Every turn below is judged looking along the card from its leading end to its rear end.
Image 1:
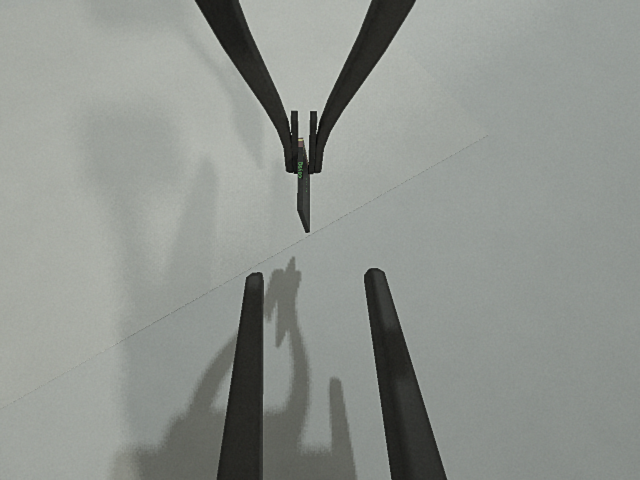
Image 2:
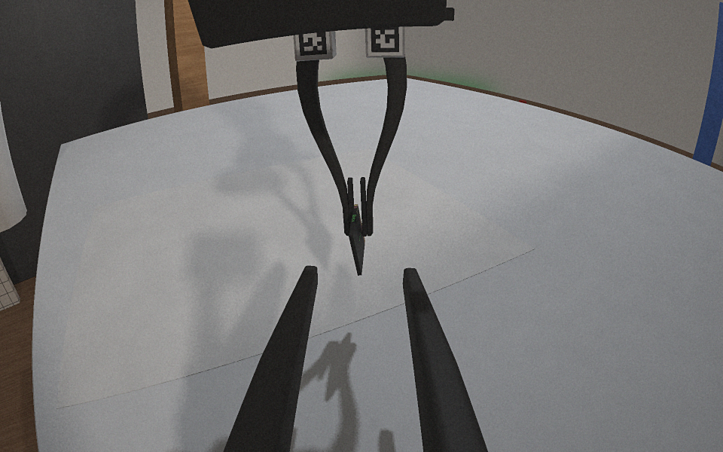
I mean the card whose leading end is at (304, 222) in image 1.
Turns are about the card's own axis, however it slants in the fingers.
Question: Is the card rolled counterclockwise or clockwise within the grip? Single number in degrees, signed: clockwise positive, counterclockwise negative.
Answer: -8
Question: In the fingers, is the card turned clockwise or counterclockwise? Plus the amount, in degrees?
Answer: Counterclockwise, 8°
